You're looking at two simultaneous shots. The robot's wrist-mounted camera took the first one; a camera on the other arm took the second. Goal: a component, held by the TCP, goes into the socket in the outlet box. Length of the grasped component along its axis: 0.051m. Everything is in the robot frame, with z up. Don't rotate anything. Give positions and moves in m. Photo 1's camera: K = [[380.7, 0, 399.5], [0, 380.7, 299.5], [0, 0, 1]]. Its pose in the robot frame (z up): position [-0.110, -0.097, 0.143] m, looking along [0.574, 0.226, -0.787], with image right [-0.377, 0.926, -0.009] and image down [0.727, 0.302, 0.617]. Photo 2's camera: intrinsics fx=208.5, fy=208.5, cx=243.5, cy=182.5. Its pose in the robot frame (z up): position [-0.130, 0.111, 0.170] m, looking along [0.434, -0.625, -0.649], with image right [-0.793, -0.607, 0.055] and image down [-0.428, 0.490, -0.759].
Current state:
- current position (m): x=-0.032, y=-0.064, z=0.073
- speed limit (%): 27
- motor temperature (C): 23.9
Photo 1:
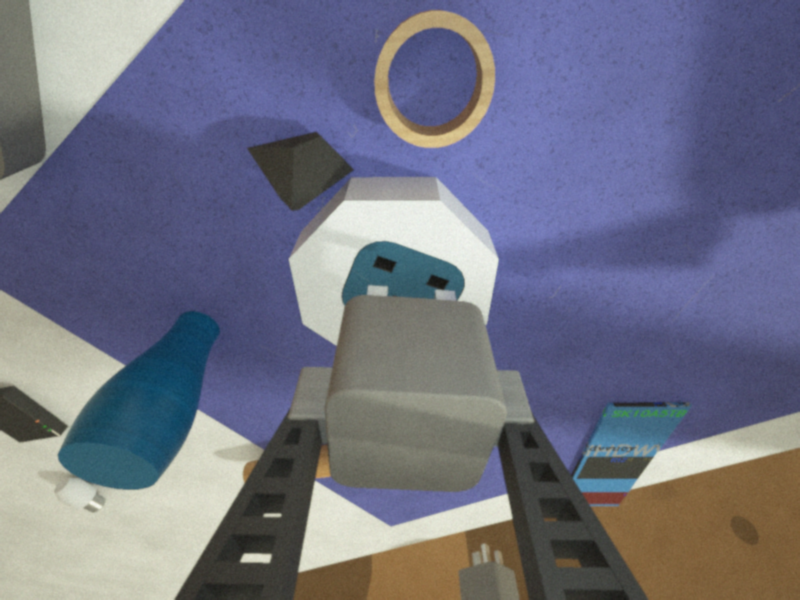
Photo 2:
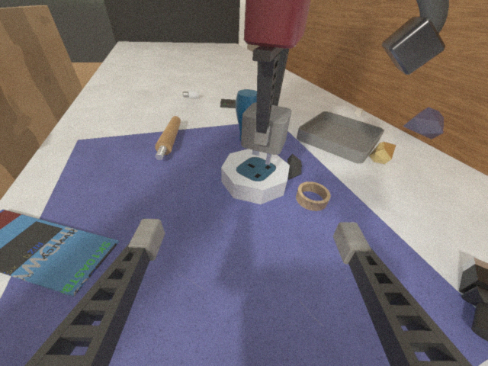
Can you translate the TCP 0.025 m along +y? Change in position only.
x=0.000, y=0.025, z=0.000
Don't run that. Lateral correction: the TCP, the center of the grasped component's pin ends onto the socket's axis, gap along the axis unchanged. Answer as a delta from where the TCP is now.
x=0.006, y=0.000, z=0.000
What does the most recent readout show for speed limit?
27%
